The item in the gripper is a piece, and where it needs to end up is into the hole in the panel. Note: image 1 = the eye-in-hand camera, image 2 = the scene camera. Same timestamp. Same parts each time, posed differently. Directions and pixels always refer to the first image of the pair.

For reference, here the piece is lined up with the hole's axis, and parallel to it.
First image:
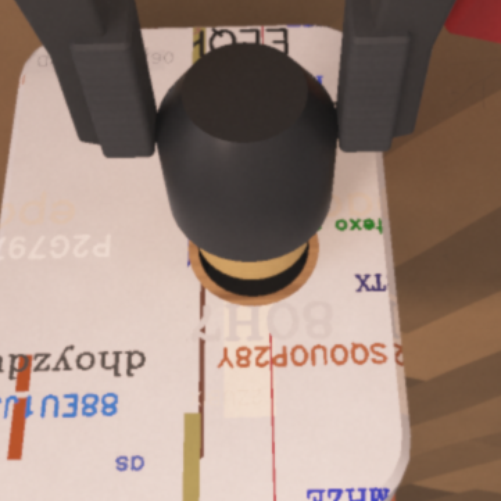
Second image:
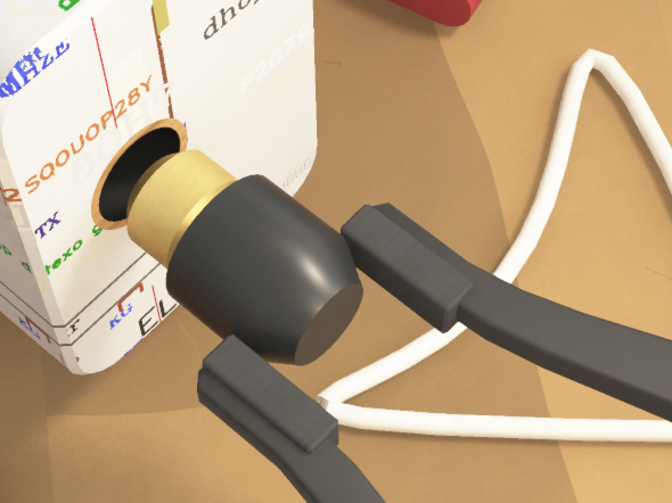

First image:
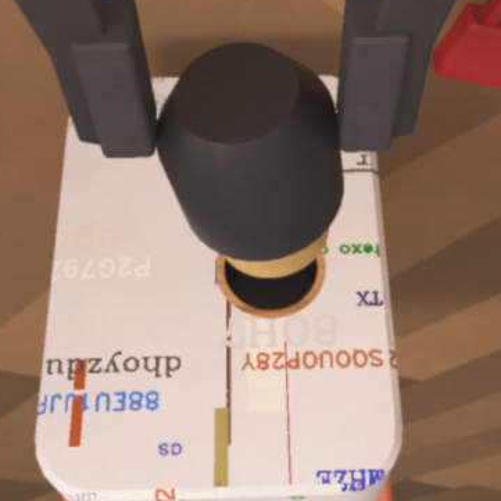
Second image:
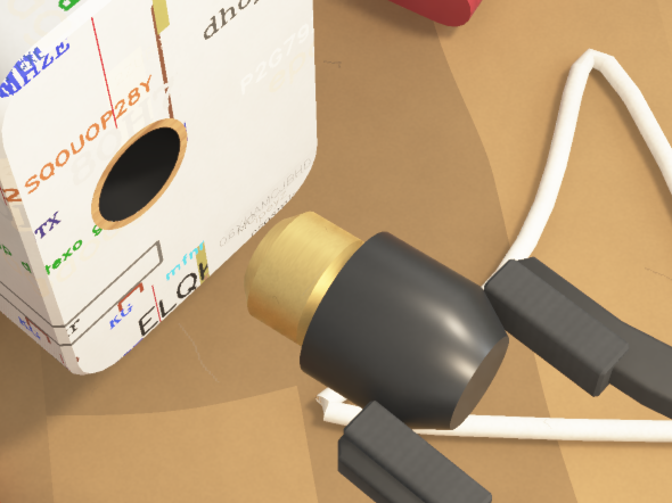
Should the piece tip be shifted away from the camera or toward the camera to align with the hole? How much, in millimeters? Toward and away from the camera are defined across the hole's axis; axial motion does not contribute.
Away, 8.8 mm
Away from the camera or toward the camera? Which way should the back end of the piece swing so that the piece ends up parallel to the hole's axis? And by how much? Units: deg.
0°
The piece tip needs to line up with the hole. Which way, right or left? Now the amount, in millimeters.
Left, 0.8 mm
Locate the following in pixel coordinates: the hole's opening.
(270, 267)
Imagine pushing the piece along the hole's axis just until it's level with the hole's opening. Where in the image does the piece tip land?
(275, 309)
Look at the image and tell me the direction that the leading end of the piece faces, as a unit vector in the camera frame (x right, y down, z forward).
[0.12, 0.47, 0.88]

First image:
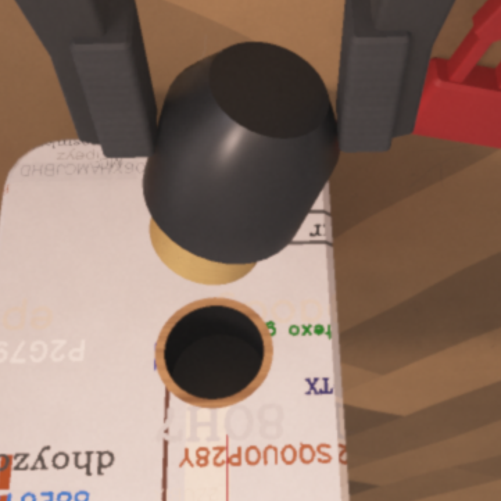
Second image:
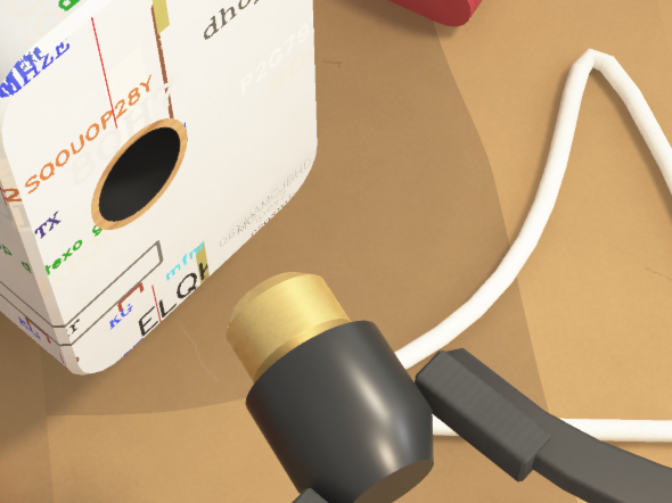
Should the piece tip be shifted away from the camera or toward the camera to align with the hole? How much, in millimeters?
Toward, 7.2 mm
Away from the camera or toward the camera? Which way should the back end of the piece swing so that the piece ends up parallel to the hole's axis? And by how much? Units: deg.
Toward, 1°
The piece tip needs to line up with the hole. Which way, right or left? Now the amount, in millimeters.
Left, 1.2 mm
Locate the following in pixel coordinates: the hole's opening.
(214, 351)
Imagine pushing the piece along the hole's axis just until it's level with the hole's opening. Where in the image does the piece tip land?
(214, 313)
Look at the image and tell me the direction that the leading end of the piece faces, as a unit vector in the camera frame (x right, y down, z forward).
[-0.29, 0.52, 0.80]

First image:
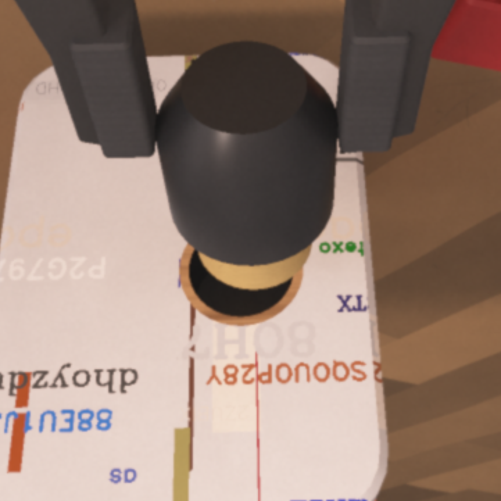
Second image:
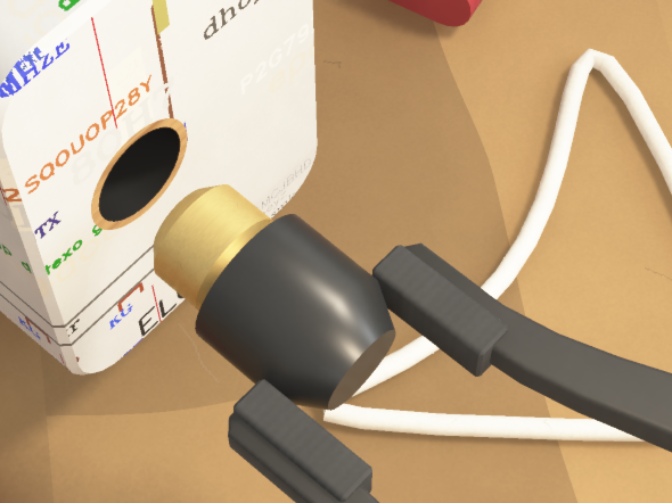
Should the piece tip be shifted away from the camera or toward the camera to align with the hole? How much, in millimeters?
Away, 2.9 mm
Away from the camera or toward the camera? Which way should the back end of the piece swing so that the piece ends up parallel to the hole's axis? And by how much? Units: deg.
Toward, 5°
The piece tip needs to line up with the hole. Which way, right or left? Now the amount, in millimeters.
Left, 2.5 mm
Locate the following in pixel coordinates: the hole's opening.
(241, 268)
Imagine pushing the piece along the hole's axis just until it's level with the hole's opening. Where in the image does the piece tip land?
(257, 282)
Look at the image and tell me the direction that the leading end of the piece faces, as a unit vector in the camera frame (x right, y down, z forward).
[0.02, 0.55, 0.84]

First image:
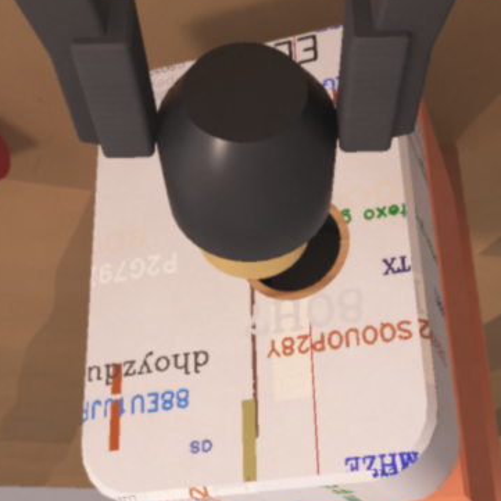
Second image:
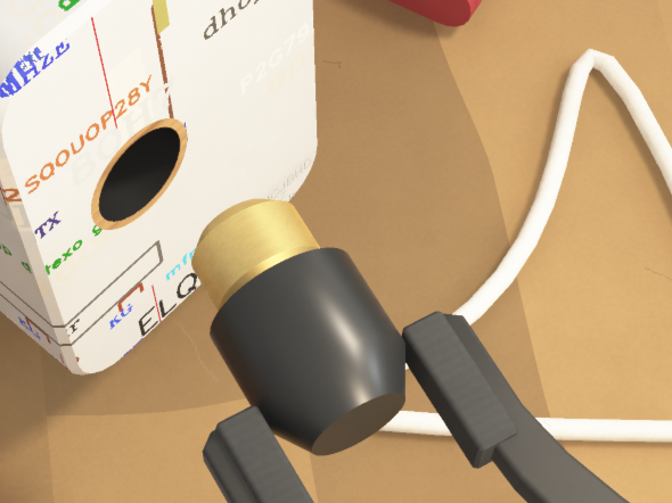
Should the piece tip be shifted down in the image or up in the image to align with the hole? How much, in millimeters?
Up, 7.3 mm
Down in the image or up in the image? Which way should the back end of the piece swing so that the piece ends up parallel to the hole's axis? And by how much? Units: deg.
Down, 4°
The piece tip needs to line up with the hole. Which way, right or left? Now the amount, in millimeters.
Right, 0.1 mm
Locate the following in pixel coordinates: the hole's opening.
(293, 245)
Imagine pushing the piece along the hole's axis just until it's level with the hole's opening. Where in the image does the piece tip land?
(293, 283)
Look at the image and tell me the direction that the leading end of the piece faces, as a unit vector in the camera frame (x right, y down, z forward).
[0.00, 0.48, 0.88]
